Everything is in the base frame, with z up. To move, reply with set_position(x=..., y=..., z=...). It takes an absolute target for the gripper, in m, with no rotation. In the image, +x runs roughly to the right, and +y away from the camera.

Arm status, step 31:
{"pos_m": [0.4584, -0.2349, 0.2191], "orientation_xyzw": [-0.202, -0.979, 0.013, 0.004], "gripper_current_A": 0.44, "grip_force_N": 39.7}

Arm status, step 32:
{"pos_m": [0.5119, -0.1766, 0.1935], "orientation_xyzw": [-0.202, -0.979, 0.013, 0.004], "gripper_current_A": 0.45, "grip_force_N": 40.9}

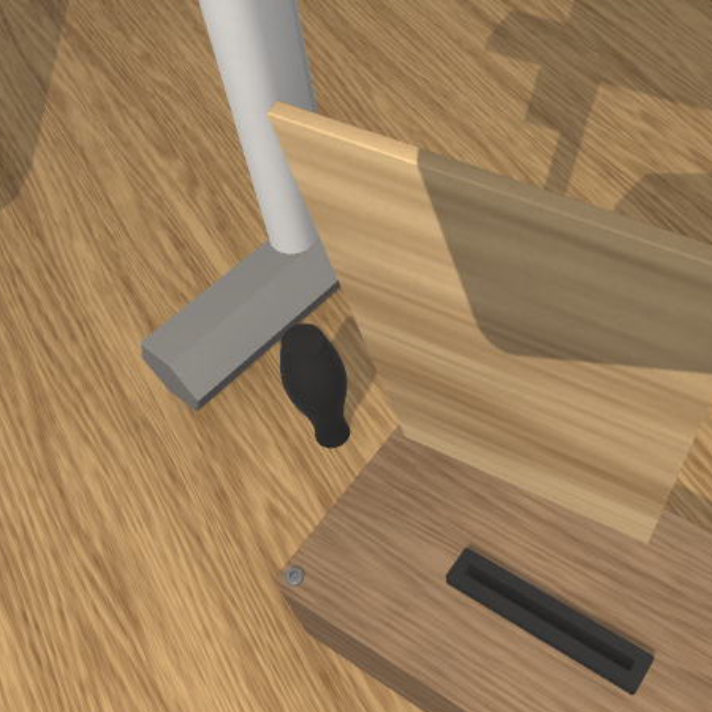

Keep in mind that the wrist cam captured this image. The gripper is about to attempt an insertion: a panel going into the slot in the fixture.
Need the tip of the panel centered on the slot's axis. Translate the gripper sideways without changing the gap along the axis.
set_position(x=0.5209, y=-0.1741, z=0.1935)
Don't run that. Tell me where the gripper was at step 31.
[0.4584, -0.2349, 0.2191]
